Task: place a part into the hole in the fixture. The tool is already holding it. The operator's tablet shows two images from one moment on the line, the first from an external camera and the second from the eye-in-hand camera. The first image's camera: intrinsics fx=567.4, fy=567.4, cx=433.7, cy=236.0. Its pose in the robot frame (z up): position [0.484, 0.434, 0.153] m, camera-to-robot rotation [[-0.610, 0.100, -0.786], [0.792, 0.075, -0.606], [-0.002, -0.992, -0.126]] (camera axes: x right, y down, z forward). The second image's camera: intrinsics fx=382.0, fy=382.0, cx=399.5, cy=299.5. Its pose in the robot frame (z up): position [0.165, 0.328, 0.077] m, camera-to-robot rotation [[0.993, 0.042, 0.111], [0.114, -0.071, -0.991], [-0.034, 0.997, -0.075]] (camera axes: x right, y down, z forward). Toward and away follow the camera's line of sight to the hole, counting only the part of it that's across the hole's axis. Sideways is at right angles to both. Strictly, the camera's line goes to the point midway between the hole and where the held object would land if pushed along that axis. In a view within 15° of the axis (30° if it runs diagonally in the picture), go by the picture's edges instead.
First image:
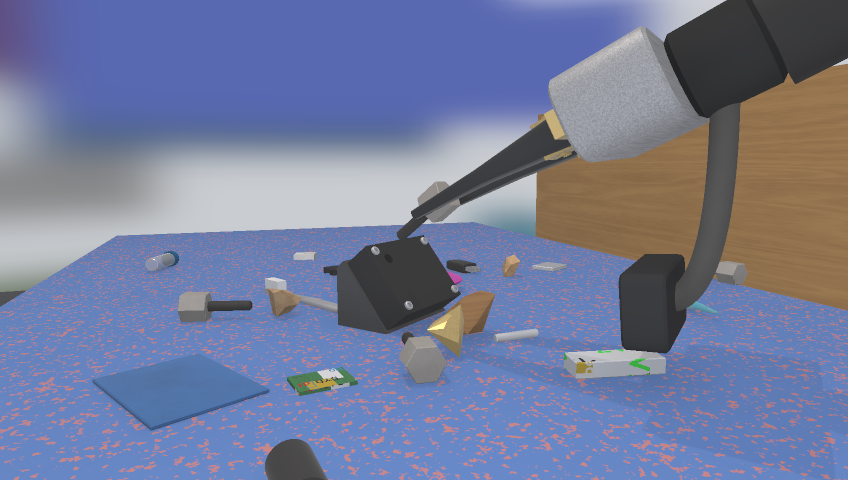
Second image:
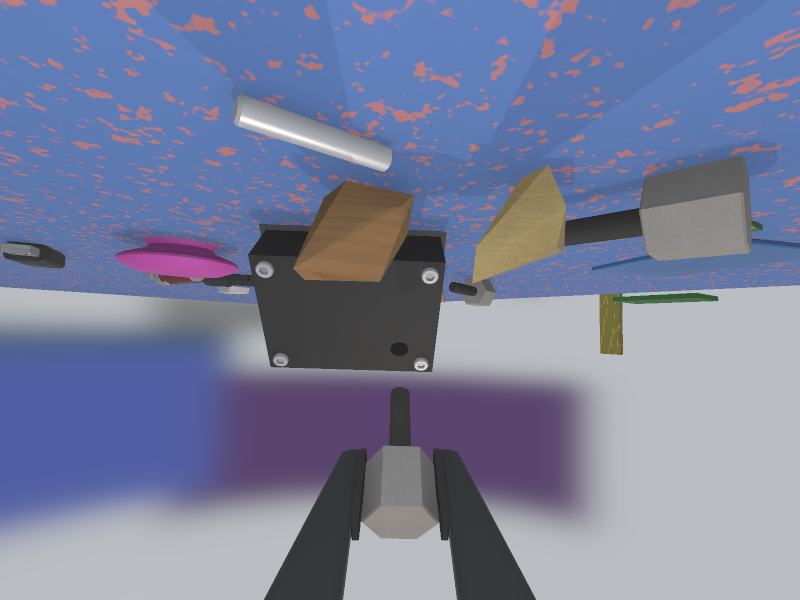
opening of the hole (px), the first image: (388,258)
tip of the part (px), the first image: (399,236)
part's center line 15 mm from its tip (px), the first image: (413,224)
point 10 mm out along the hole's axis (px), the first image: (397,250)
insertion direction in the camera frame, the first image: [-0.66, 0.57, 0.50]
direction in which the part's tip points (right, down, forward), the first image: [-0.66, 0.57, 0.50]
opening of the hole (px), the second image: (399,349)
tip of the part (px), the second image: (400,391)
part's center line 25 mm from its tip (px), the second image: (400,445)
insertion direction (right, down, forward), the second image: [0.00, -0.56, 0.83]
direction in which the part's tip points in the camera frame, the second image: [0.00, -0.56, 0.83]
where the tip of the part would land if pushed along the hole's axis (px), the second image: (400,360)
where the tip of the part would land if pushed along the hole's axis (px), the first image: (383,251)

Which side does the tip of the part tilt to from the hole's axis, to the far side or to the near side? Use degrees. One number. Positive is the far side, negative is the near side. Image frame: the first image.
0.0
